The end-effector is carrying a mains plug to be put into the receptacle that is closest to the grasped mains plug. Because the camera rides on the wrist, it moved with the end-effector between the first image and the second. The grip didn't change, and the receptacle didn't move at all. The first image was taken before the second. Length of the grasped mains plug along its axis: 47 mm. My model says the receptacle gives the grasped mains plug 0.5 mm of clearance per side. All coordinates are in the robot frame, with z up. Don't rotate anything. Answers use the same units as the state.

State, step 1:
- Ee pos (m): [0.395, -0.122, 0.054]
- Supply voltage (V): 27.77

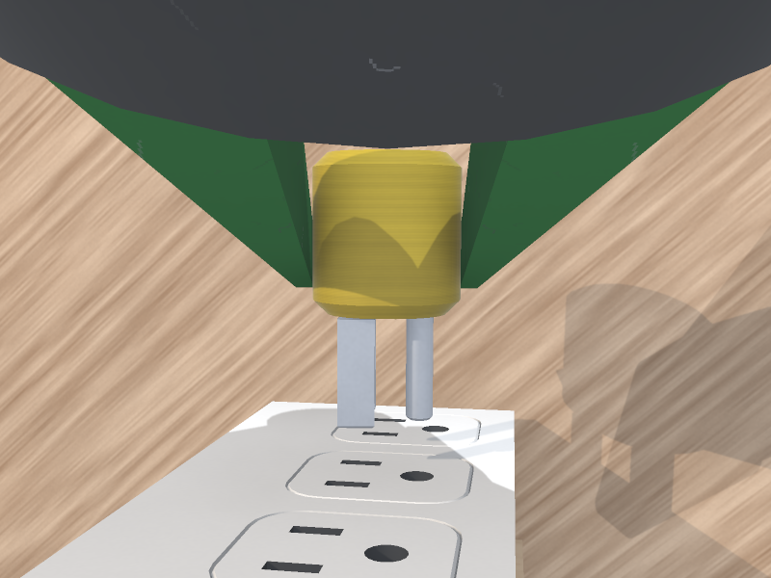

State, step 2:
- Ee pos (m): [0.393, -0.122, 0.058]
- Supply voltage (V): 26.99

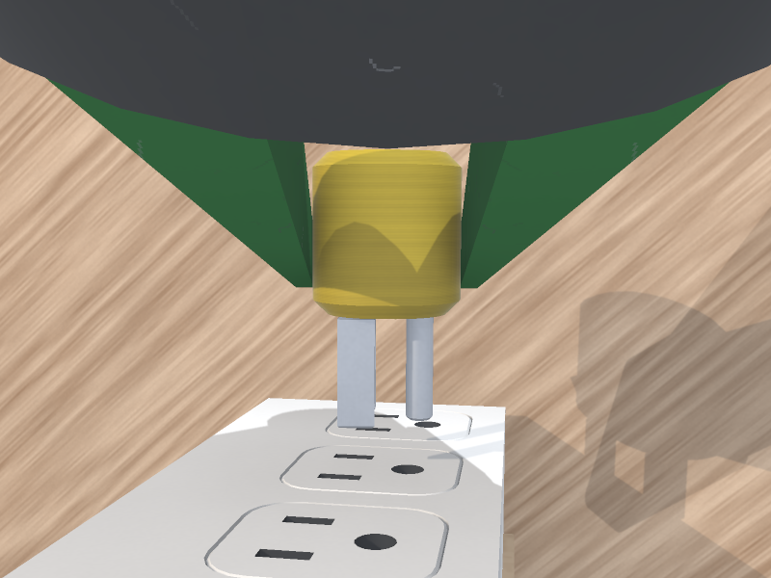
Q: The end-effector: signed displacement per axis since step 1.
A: [-0.002, 0.000, 0.004]
